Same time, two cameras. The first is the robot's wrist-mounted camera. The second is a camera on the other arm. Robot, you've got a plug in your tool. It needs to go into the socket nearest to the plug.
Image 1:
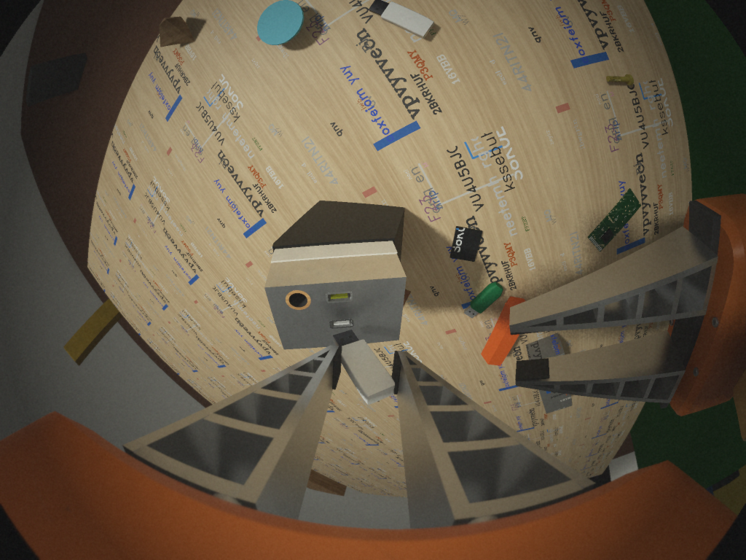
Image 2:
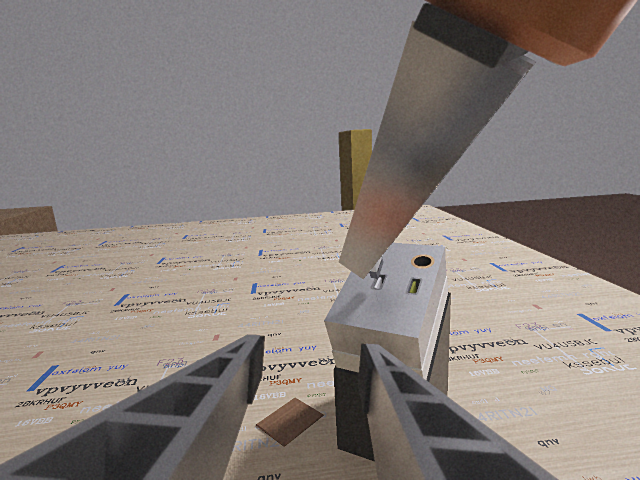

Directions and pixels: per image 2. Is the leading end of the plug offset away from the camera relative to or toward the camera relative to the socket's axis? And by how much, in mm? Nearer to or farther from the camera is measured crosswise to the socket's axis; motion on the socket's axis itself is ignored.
0.0 mm
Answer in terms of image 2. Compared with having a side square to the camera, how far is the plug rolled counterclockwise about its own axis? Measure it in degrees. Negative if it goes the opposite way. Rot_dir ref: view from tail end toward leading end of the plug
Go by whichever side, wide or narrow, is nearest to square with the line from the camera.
-31
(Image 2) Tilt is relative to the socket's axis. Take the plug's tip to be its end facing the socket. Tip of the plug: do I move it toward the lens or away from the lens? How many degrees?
Toward the lens, 20°
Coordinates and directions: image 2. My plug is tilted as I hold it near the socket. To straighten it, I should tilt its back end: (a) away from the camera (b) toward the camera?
a
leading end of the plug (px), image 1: (342, 334)
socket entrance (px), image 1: (341, 323)
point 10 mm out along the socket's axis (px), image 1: (342, 336)
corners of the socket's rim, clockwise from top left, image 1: (330, 321), (351, 320), (352, 325), (331, 327)
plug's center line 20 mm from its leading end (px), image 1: (357, 357)
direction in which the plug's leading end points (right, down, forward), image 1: [-0.47, -0.47, 0.75]
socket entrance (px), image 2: (379, 281)
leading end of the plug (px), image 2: (377, 269)
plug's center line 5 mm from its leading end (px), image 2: (376, 265)
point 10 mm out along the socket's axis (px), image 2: (376, 268)
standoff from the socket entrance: 9.1 mm
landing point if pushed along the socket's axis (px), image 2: (379, 281)
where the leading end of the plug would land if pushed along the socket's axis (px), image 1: (341, 323)
